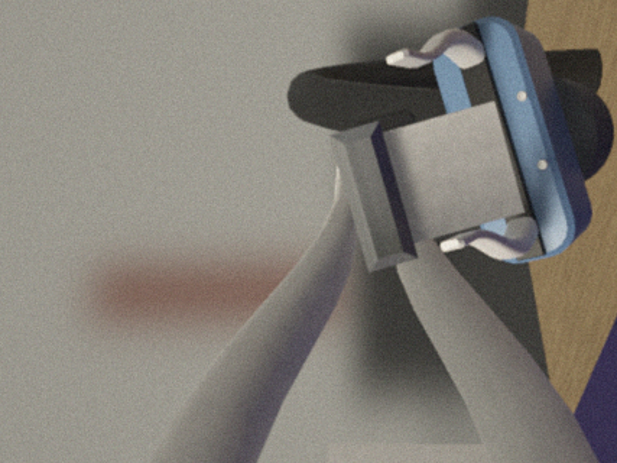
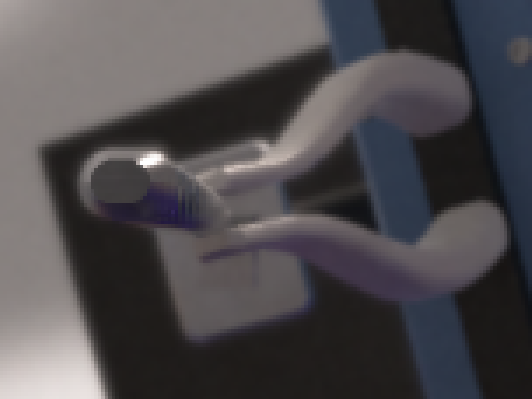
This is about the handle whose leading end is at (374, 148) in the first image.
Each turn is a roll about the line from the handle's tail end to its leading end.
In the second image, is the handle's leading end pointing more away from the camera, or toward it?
toward
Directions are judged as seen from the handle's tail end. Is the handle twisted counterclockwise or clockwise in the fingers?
counterclockwise
